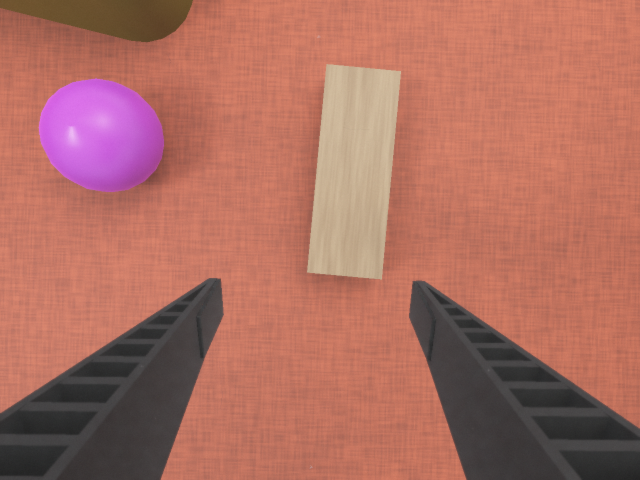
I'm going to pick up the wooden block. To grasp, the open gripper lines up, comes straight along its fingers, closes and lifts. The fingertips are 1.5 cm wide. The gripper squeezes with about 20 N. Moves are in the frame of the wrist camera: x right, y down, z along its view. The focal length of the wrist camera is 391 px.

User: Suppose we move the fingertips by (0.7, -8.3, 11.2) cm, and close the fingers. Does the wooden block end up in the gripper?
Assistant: No.

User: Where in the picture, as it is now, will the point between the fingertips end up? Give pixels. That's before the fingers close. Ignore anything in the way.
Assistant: (329, 145)
